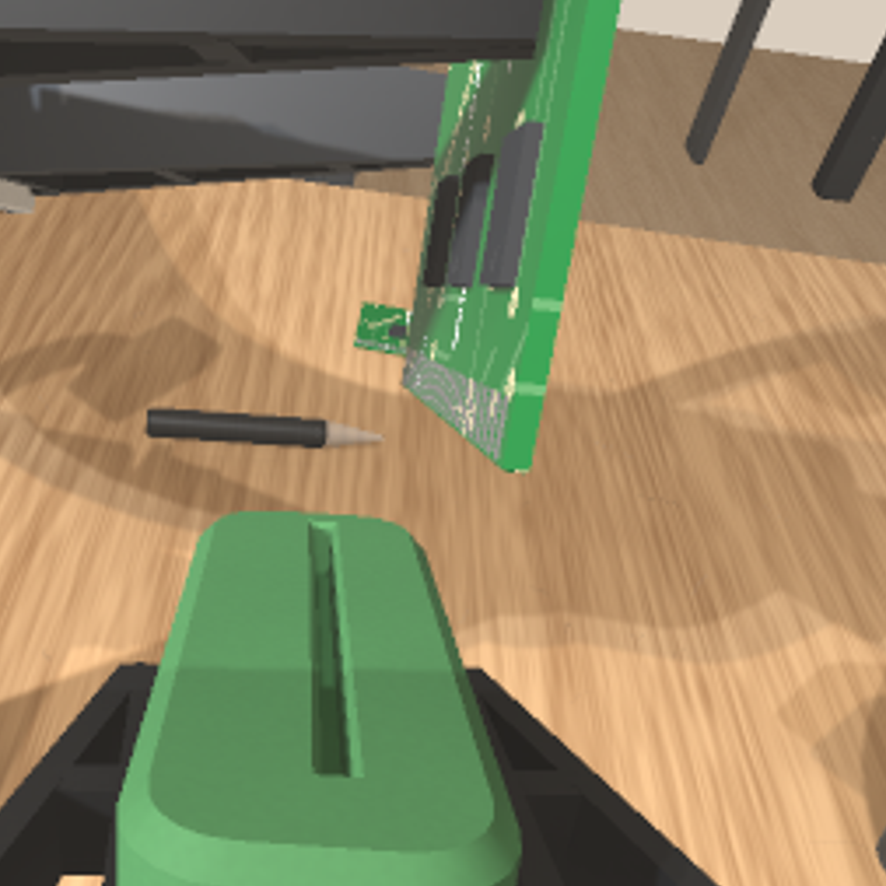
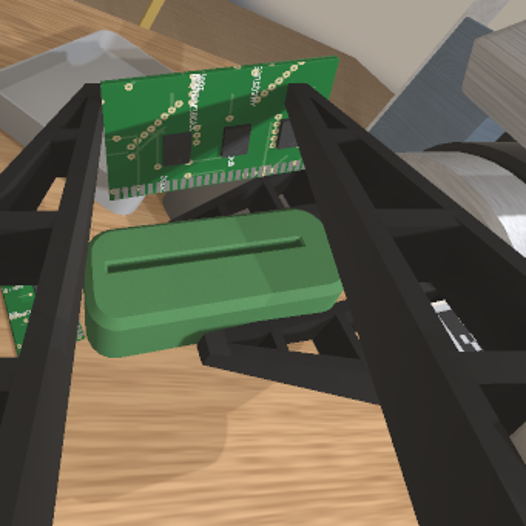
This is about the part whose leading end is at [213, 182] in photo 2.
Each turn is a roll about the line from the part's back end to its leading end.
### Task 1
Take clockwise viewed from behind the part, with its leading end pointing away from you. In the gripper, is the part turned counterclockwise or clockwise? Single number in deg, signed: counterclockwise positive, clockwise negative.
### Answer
11
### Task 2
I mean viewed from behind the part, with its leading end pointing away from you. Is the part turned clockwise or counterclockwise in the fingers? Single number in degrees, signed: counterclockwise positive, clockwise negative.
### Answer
11
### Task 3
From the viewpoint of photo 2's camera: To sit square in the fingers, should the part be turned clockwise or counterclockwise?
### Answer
clockwise
